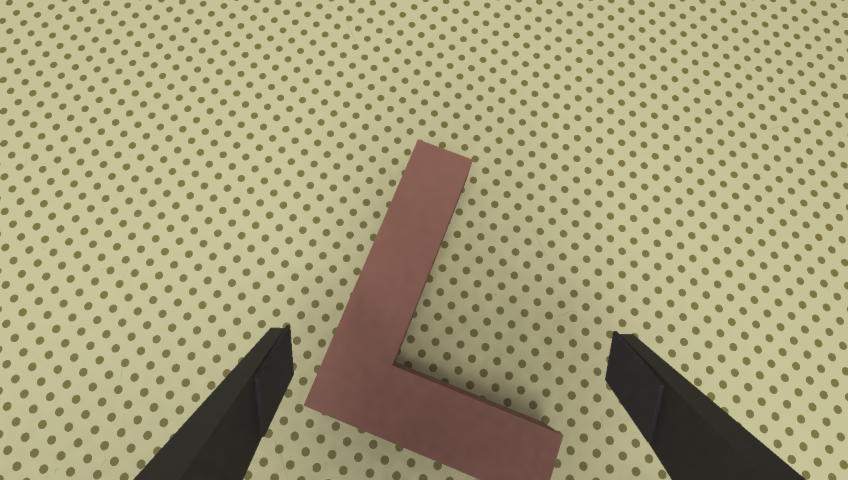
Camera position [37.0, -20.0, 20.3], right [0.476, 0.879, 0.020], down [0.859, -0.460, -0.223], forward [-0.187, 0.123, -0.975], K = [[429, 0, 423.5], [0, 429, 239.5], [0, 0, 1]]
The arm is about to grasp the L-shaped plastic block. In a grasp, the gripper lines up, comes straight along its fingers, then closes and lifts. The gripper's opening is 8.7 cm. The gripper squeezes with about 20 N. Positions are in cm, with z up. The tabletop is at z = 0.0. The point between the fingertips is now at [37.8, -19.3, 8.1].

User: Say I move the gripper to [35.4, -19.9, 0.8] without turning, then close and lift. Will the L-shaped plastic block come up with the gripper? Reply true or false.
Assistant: true

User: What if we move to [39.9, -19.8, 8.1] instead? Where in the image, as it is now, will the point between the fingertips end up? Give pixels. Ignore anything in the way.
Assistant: [475, 431]

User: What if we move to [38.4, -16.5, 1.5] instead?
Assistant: [502, 327]
